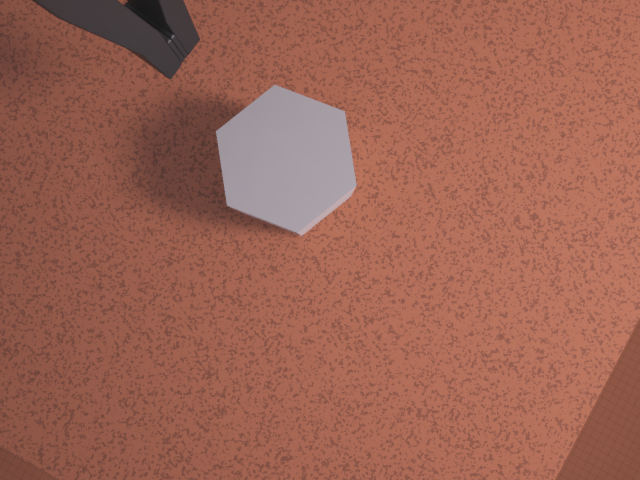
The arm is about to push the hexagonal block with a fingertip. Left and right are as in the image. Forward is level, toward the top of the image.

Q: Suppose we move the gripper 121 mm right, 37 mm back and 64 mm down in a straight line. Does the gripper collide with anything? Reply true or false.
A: true
